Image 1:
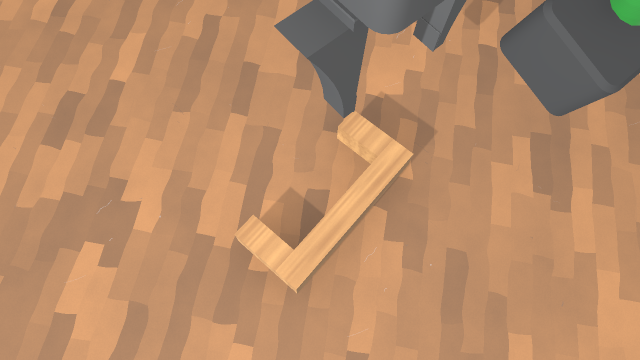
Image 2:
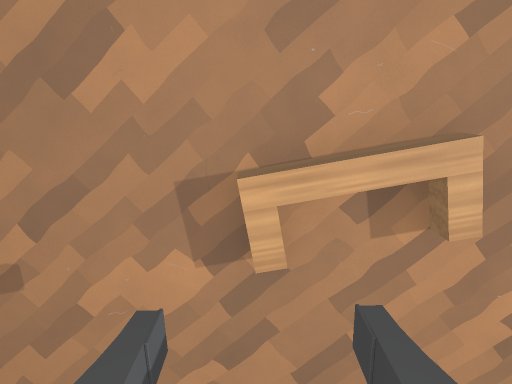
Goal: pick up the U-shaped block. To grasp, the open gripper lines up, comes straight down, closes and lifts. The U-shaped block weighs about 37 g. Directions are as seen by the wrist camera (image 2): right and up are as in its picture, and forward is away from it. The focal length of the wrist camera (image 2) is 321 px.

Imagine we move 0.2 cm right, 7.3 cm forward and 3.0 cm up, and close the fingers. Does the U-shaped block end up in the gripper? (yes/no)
yes

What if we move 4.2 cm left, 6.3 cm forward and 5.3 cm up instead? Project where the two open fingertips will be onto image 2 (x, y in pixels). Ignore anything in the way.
[118, 174] and [235, 171]

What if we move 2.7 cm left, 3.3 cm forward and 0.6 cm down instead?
[124, 309] and [266, 306]

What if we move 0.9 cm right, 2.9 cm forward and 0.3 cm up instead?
[206, 291] and [353, 288]

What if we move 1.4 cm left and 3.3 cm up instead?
[121, 226] and [308, 221]

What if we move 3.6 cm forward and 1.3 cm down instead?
[189, 324] and [328, 321]
